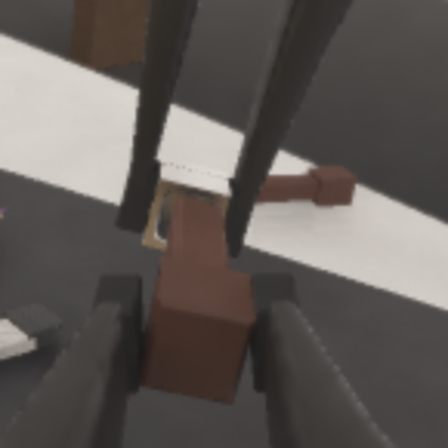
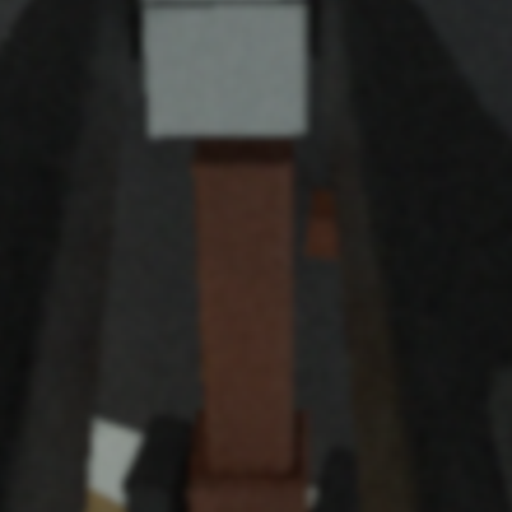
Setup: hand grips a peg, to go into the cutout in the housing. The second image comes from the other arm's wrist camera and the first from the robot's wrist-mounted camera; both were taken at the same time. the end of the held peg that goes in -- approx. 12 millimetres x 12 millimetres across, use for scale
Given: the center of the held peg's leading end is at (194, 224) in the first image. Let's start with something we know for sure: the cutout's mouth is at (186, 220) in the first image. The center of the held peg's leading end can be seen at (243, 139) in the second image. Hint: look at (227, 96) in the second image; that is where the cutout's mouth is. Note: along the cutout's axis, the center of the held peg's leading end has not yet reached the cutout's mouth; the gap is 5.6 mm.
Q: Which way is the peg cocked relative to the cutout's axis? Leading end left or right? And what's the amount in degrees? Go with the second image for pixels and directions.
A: 0°
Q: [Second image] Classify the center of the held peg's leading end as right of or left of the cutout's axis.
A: Right
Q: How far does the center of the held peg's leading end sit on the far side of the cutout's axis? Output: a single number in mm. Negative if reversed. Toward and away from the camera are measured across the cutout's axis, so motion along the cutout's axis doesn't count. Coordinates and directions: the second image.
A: -1.2
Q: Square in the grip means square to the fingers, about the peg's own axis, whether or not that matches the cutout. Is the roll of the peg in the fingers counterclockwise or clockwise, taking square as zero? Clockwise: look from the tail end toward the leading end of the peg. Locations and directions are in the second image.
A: Clockwise
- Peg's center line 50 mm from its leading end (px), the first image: (195, 298)
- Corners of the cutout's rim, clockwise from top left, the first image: (167, 189), (218, 202), (204, 250), (154, 238)
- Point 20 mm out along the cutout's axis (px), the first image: (185, 244)
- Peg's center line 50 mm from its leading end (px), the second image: (250, 430)
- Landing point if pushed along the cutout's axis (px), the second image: (243, 100)
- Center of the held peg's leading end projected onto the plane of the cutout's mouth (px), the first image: (194, 218)
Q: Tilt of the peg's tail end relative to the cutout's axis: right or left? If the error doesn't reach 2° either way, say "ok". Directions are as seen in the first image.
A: ok
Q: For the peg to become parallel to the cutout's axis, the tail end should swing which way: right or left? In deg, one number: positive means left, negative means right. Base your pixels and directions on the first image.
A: 0
